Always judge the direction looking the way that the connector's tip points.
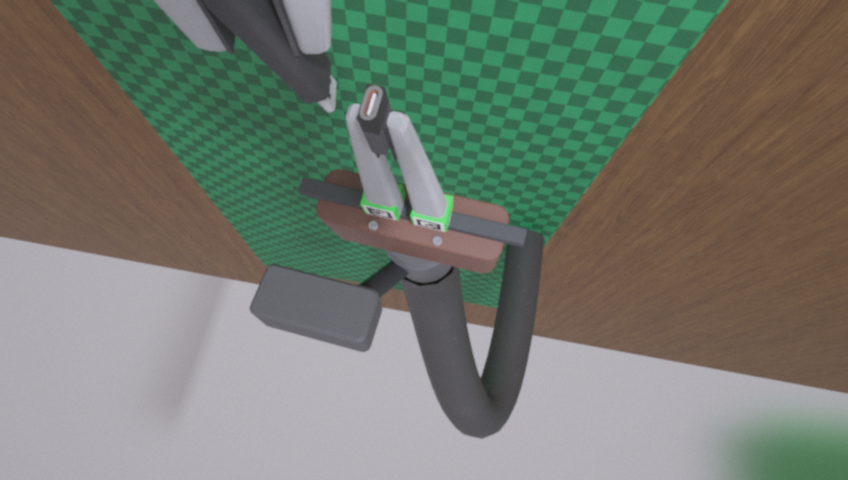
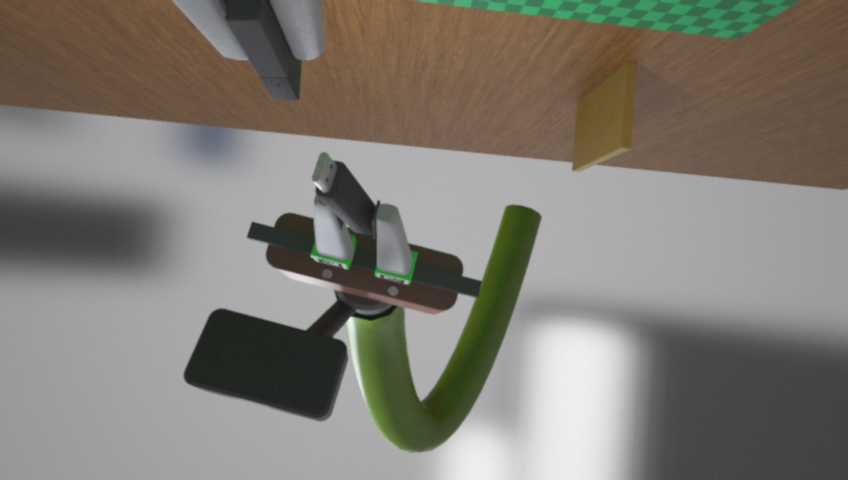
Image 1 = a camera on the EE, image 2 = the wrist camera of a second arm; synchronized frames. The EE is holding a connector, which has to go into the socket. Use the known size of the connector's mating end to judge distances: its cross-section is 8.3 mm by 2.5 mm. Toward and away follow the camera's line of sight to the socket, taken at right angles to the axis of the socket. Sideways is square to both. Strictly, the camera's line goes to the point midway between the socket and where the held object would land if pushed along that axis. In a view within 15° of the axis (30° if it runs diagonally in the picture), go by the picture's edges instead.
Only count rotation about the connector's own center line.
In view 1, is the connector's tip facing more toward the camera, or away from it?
away
